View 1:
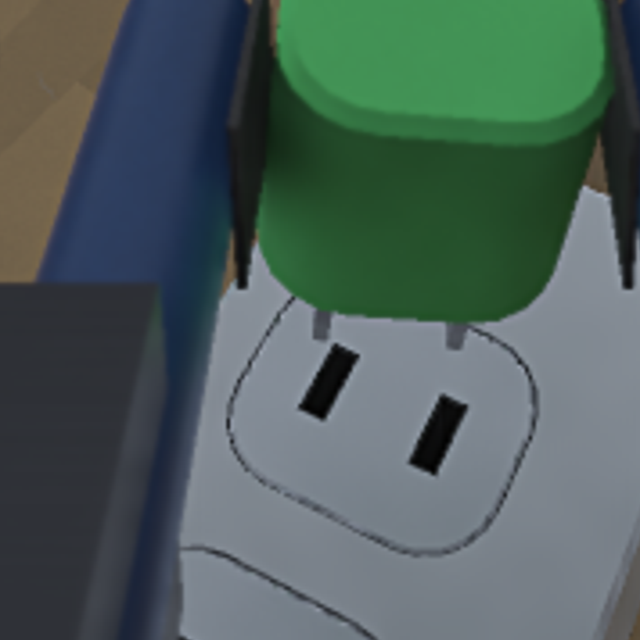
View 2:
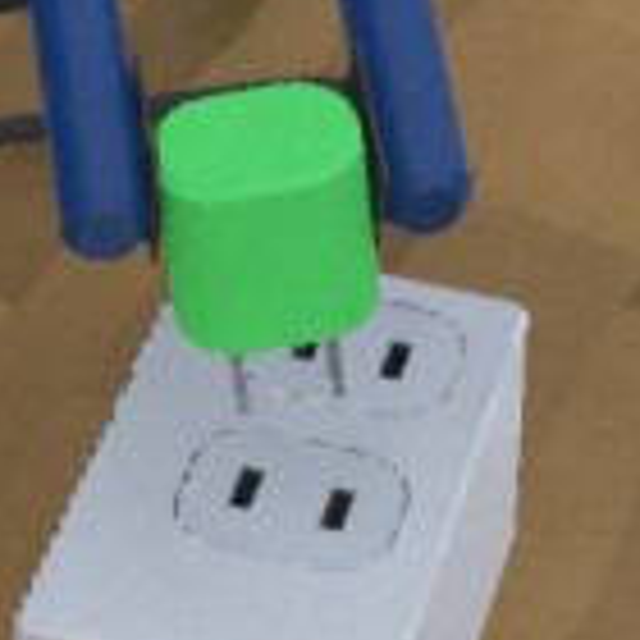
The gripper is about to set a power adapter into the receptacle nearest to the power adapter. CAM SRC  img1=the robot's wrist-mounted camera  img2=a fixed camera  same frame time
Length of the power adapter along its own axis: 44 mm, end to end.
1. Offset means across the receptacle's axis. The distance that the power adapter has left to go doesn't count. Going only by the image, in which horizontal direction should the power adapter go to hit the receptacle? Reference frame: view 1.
Leftward
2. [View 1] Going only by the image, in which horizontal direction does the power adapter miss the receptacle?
Rightward
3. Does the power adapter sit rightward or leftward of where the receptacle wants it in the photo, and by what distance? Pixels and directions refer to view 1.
Rightward, 1 mm
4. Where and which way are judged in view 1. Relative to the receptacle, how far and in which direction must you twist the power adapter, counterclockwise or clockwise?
Twist it 25.8° clockwise.
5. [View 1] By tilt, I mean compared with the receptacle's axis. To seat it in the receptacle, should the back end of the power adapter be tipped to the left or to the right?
left
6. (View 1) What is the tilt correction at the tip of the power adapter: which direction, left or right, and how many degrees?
Right, 7.6°
